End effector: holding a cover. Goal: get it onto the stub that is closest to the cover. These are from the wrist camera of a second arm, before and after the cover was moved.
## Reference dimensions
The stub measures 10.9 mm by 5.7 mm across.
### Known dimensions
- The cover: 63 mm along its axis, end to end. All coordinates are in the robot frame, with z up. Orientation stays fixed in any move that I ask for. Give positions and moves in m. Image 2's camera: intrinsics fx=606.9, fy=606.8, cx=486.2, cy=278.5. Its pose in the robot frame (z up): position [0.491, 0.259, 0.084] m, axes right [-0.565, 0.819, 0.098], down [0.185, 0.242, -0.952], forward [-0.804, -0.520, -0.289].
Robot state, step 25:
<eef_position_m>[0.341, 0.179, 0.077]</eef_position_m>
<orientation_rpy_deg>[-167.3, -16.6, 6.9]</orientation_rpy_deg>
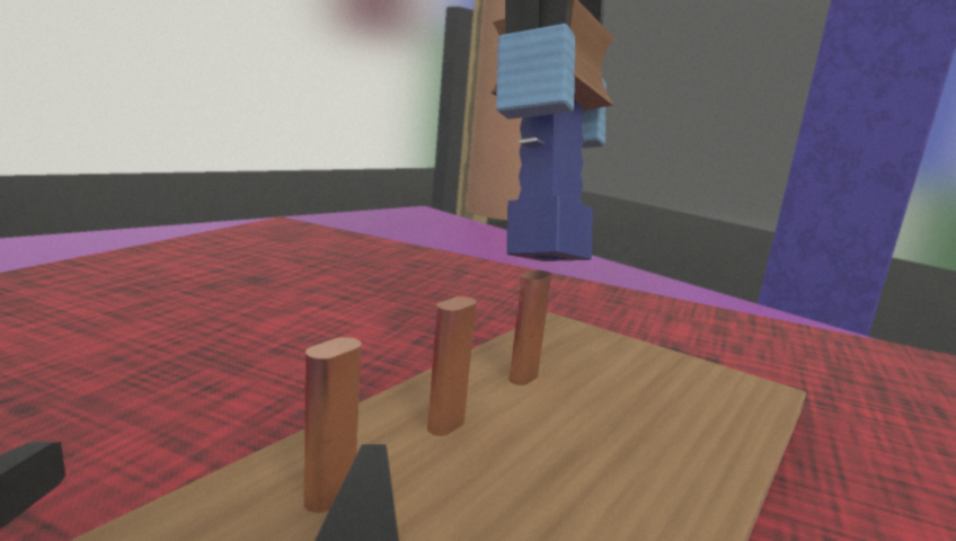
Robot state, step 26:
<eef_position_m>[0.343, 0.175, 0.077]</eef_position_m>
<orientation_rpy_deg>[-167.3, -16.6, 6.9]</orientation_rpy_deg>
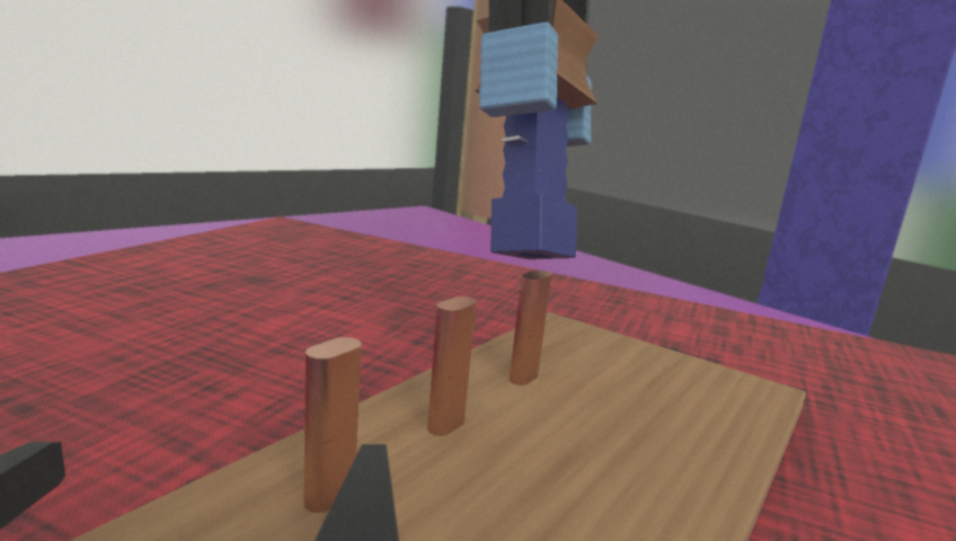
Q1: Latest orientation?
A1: [-167.3, -16.6, 6.9]
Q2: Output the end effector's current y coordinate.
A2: 0.175 m
